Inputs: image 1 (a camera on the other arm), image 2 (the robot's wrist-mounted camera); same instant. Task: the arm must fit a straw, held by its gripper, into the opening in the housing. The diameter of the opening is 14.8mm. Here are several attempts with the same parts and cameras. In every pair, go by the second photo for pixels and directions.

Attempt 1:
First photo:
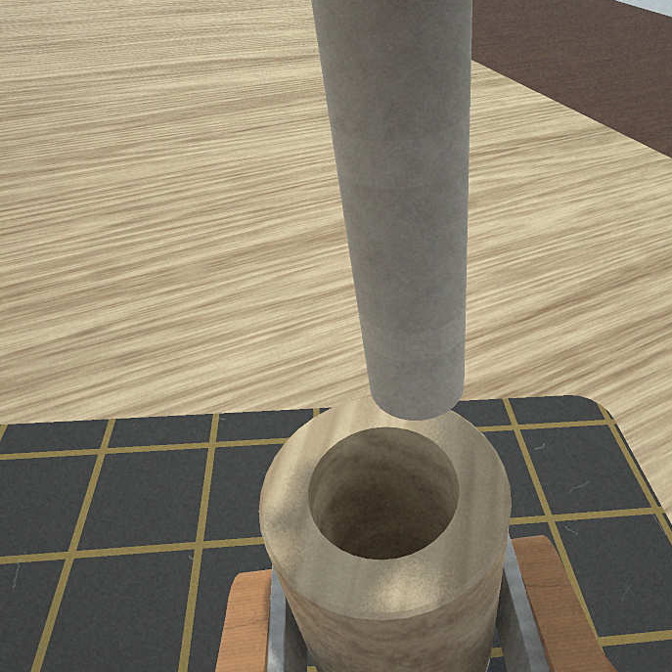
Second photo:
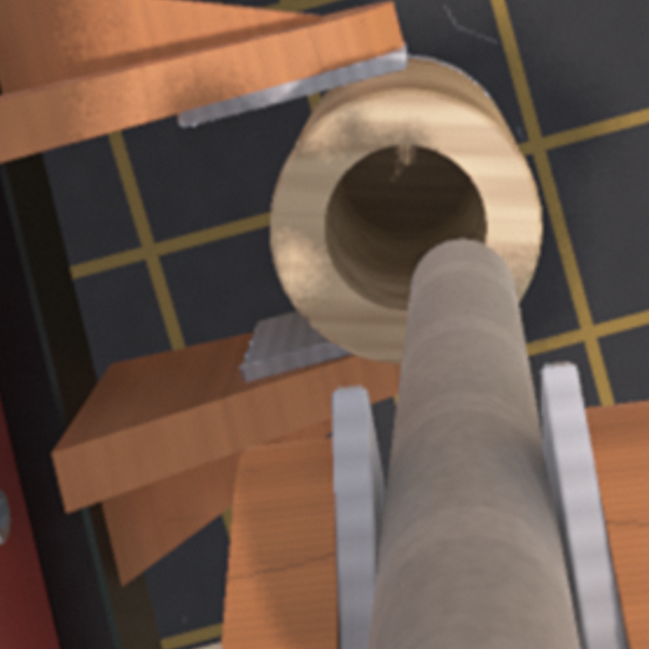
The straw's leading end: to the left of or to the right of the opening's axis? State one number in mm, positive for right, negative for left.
4.7

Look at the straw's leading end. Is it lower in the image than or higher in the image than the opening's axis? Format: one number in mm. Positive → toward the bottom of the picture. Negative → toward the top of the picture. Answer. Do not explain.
3.2

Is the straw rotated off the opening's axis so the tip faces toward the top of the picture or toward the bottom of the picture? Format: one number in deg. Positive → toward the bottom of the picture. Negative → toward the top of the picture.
0.4

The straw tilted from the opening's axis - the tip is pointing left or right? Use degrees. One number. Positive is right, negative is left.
2.0

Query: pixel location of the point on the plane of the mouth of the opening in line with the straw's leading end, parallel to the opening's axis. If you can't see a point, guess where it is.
(458, 262)

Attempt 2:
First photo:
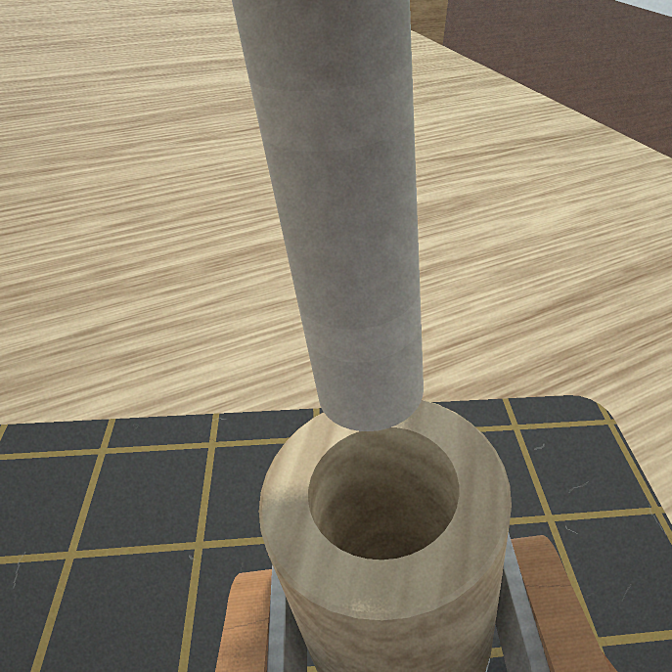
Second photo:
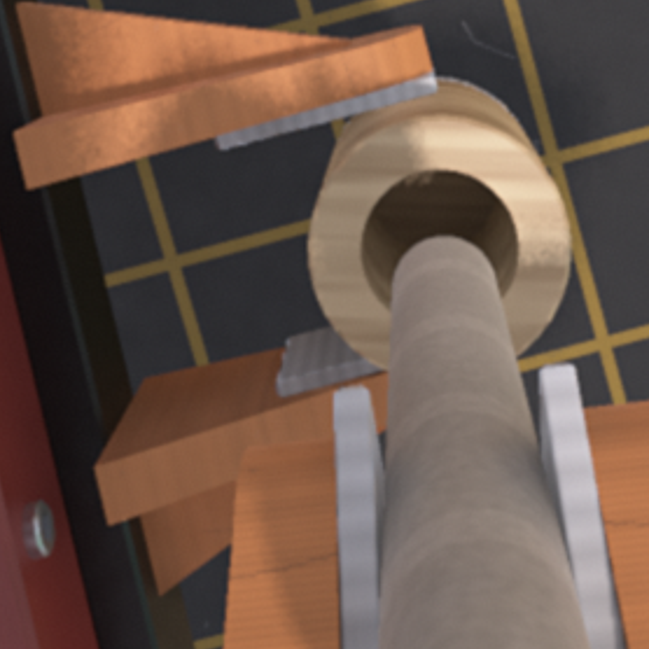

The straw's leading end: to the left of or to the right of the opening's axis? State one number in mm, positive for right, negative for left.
0.0

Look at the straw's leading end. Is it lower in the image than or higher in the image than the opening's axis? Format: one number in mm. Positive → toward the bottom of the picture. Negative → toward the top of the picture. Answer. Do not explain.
0.0

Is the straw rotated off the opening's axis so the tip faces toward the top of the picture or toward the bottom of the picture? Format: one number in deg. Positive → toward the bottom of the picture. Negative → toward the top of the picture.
0.0

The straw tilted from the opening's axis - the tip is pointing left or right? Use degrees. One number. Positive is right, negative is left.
0.0

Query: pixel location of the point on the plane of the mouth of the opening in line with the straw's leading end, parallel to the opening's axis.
(440, 249)

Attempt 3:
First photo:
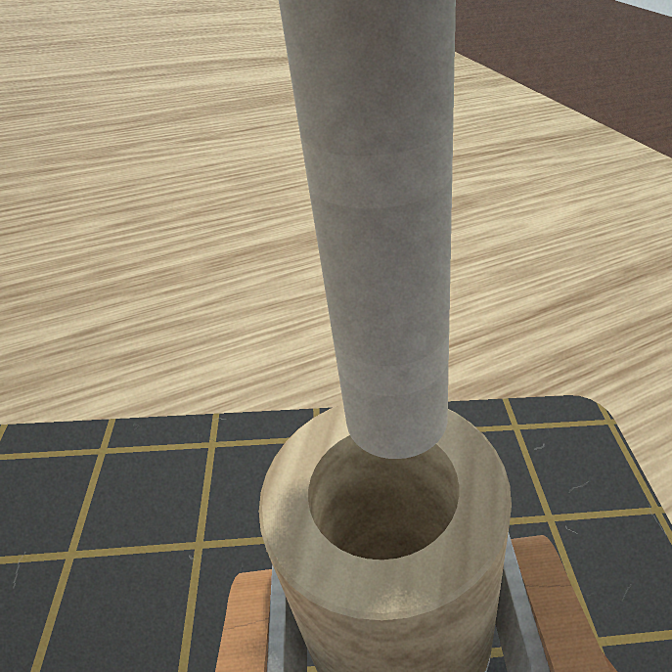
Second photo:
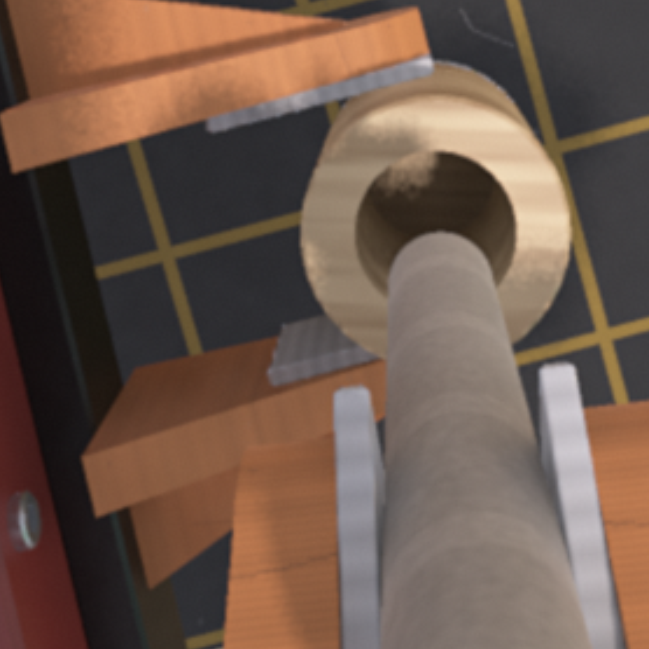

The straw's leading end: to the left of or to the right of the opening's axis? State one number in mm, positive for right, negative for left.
0.1

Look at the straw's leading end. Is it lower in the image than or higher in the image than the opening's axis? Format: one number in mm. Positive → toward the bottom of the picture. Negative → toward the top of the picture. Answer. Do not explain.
1.9

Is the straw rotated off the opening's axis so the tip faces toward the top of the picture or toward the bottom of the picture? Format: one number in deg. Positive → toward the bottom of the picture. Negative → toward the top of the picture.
-0.5

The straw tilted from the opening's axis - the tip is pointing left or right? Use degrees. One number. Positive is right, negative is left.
-0.4

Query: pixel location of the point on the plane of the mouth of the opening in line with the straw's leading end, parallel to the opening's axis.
(437, 254)

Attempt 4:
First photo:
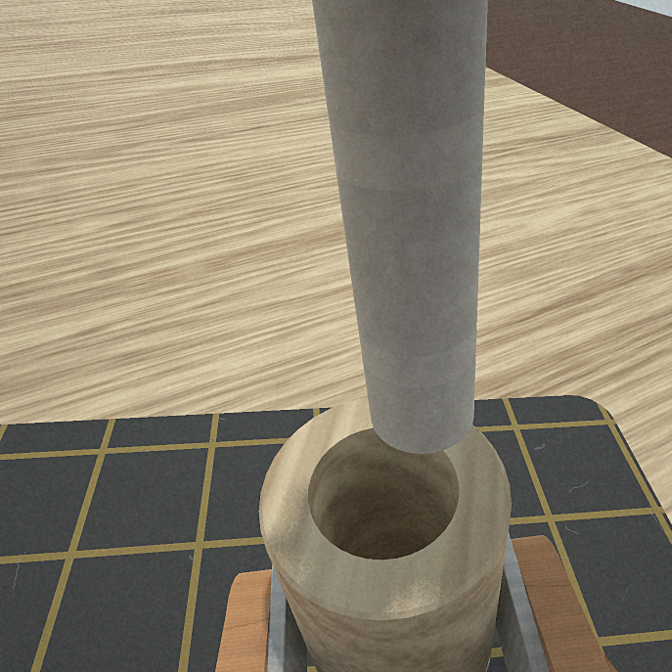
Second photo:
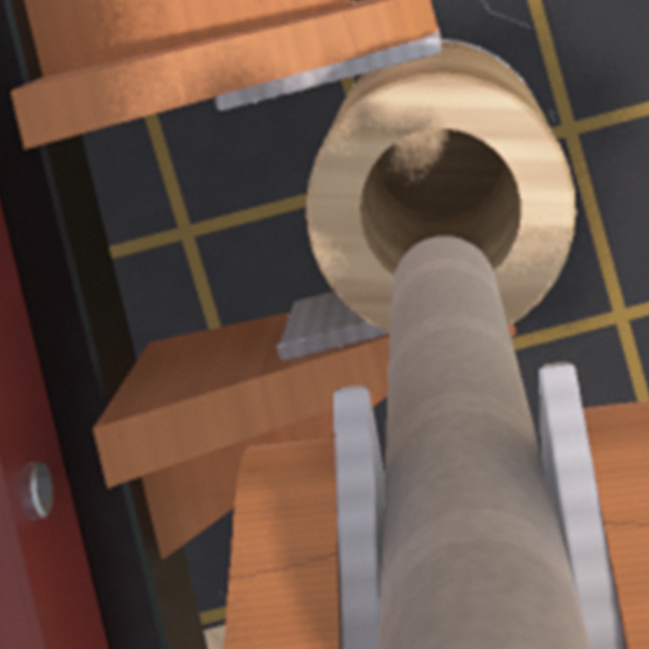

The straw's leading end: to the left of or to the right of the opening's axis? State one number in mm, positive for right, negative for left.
0.3

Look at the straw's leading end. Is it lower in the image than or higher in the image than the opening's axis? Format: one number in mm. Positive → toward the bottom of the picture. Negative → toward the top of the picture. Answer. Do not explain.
4.1

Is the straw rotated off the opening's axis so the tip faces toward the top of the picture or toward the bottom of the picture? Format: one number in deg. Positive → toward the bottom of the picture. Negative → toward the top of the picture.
0.7

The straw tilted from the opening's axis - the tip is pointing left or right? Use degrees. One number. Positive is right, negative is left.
-1.3

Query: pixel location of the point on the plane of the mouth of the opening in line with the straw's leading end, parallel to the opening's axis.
(443, 254)

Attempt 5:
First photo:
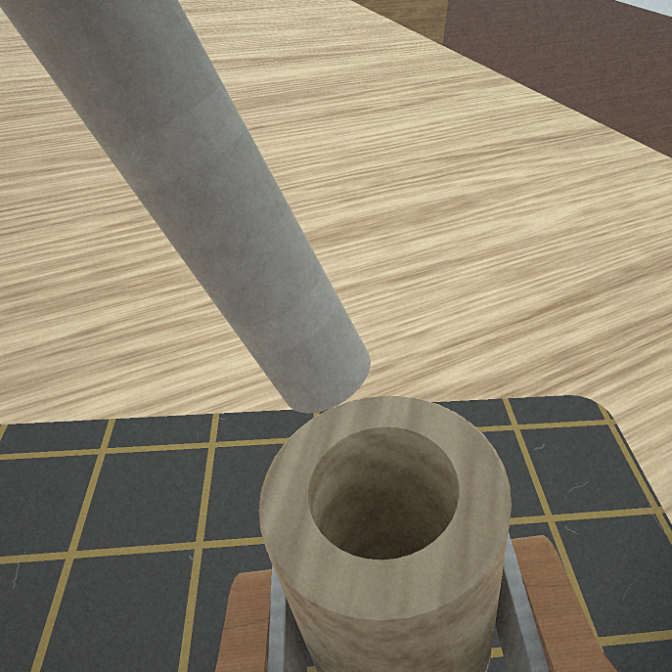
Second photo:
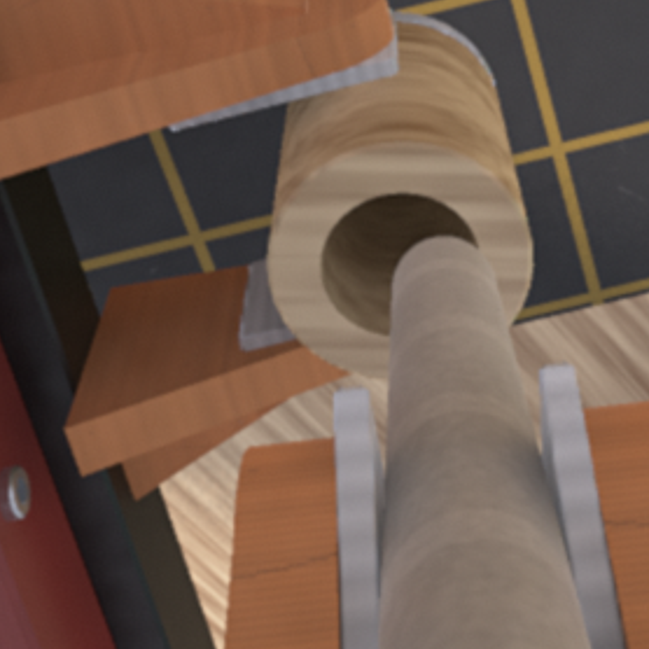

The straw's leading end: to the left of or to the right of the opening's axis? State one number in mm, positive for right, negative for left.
3.6

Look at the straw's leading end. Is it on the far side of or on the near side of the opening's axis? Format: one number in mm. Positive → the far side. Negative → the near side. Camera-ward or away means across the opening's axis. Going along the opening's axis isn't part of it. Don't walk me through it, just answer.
-4.5

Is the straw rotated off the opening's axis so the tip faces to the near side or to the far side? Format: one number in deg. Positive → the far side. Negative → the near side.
16.8

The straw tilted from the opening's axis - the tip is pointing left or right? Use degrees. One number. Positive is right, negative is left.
0.5

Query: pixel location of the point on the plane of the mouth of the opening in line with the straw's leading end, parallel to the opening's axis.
(436, 218)

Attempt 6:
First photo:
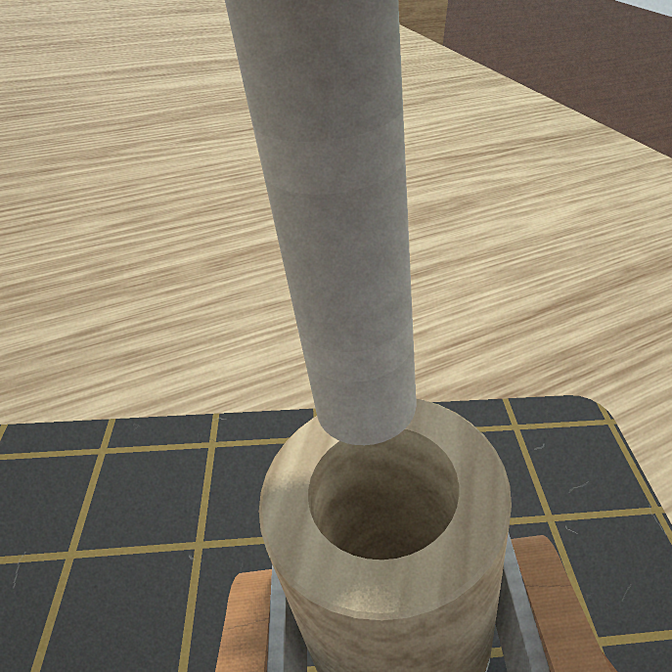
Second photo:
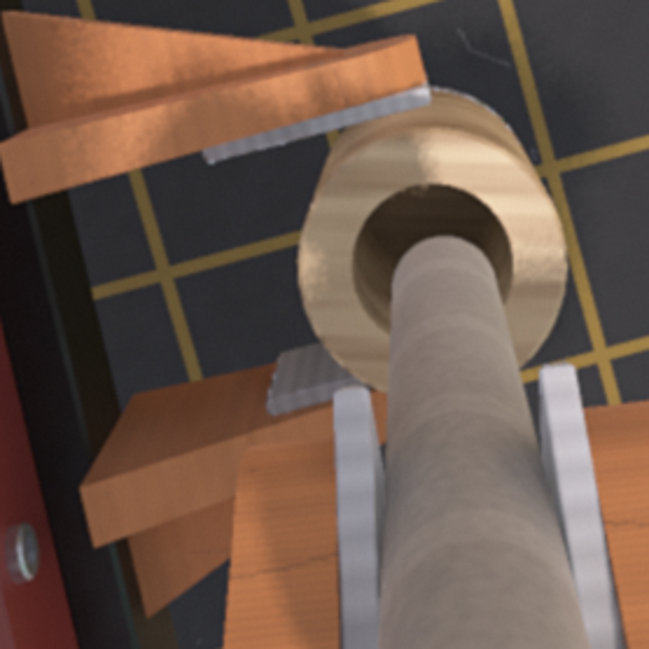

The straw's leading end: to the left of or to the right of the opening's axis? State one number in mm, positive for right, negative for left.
0.7

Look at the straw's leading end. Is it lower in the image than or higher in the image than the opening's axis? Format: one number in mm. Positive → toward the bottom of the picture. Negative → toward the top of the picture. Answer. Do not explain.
-0.8

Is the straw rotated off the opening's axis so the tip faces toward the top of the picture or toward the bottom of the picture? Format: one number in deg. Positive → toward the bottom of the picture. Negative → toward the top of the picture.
-0.2

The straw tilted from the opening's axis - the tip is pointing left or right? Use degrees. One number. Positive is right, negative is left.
0.0

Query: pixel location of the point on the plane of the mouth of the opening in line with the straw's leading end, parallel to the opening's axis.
(440, 256)
